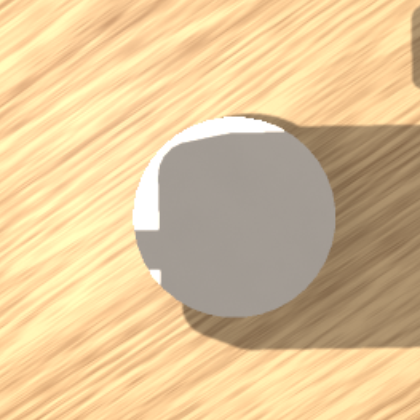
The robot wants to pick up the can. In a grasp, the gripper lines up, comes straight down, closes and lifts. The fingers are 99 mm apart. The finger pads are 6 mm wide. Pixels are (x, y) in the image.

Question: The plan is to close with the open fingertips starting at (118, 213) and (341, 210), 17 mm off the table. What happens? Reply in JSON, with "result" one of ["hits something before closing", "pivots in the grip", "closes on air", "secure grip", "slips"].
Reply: {"result": "secure grip"}
